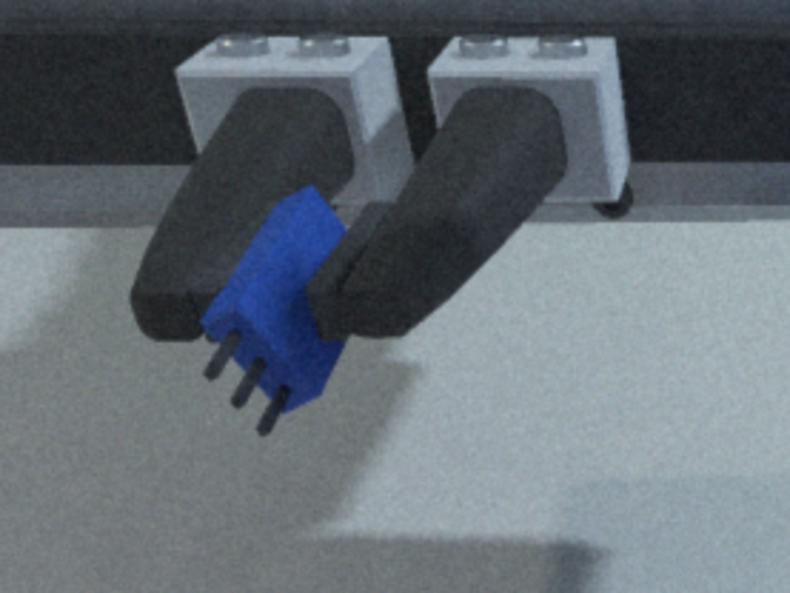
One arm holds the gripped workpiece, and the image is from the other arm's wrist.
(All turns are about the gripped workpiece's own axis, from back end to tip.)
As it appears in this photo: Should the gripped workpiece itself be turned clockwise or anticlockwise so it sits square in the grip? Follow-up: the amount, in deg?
26 degrees clockwise

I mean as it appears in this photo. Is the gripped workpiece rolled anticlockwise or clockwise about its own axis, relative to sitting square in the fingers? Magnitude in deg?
26 degrees anticlockwise

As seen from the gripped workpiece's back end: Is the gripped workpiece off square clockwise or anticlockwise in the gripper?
Clockwise

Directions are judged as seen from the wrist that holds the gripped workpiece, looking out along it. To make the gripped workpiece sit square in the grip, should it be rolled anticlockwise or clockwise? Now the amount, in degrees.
26 degrees anticlockwise
